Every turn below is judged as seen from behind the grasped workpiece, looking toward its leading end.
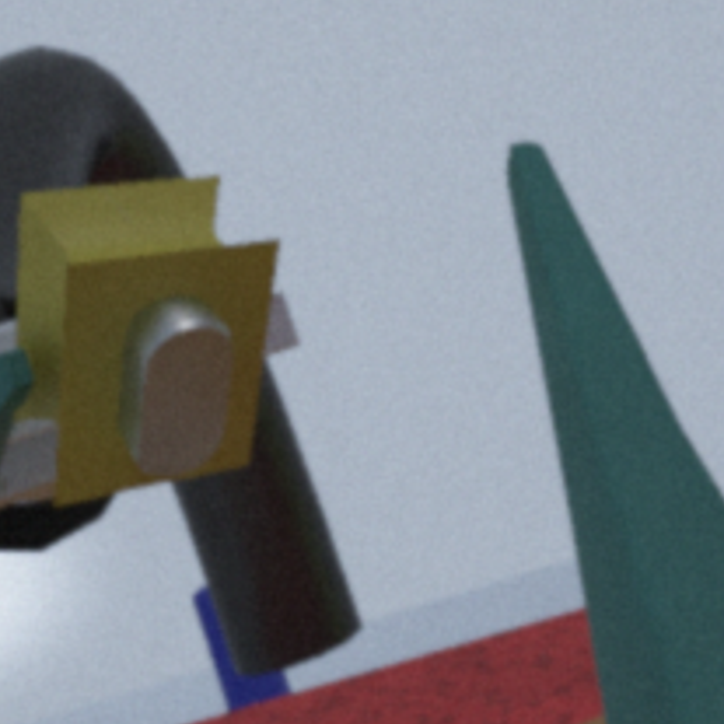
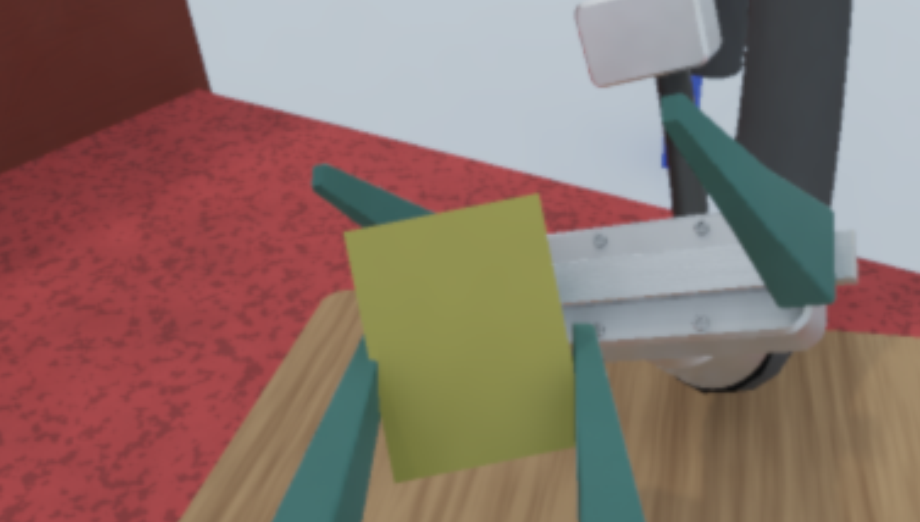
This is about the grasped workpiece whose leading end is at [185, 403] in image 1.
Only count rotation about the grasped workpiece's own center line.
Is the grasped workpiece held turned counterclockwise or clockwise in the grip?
counterclockwise
